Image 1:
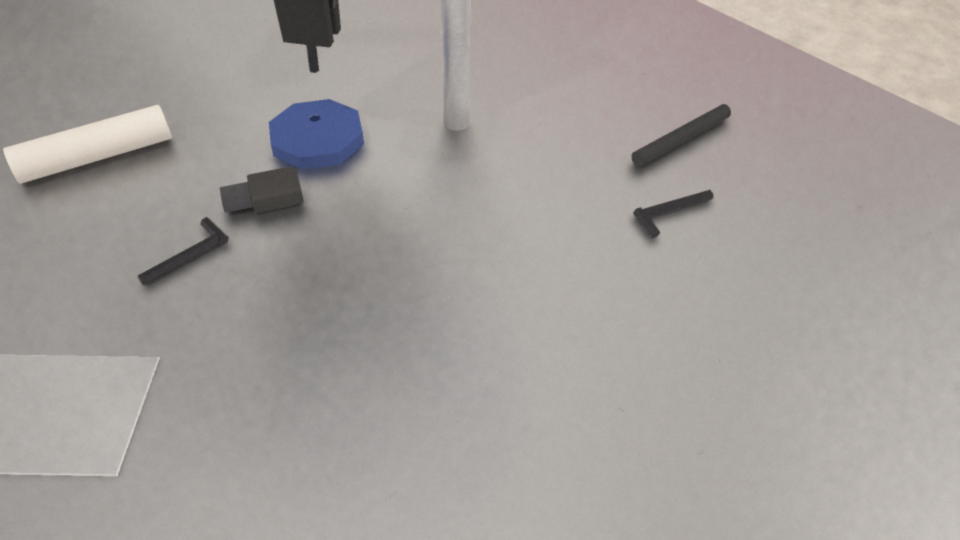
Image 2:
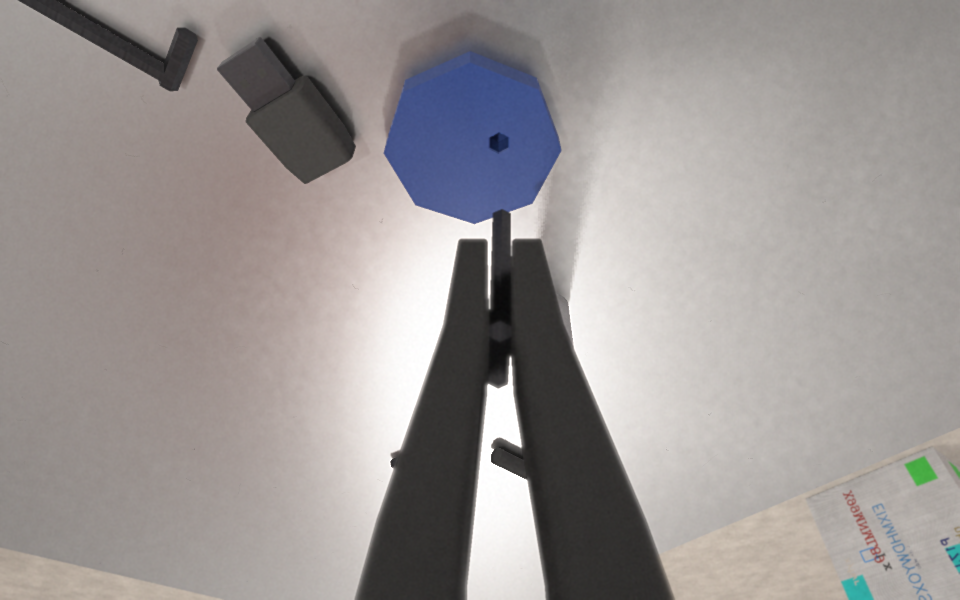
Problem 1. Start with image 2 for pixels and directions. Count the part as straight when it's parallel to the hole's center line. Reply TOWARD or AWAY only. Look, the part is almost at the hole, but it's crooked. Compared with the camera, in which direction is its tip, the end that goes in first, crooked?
TOWARD
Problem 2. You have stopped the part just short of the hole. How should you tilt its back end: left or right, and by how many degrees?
Right, 2°
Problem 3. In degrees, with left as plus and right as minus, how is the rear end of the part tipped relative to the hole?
+2°
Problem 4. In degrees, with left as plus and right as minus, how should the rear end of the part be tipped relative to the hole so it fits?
-2°
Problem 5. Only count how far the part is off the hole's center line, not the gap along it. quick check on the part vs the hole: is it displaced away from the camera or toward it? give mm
away from the camera, 3.6 mm
